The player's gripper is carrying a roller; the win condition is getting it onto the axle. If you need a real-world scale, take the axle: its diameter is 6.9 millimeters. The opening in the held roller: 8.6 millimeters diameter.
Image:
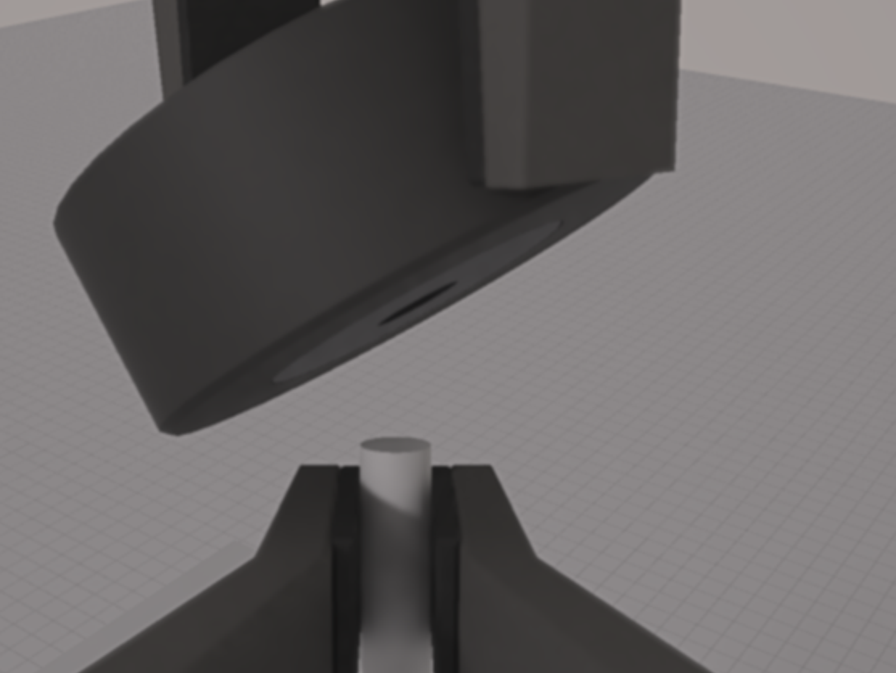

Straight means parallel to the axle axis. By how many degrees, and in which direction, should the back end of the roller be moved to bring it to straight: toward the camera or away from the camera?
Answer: 13°, toward the camera

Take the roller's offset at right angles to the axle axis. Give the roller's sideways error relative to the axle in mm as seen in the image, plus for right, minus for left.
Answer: +2.0 mm

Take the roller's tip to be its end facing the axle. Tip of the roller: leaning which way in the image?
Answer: Right

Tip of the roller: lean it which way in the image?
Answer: Left

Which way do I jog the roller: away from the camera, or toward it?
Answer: away

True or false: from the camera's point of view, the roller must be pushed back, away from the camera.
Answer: True
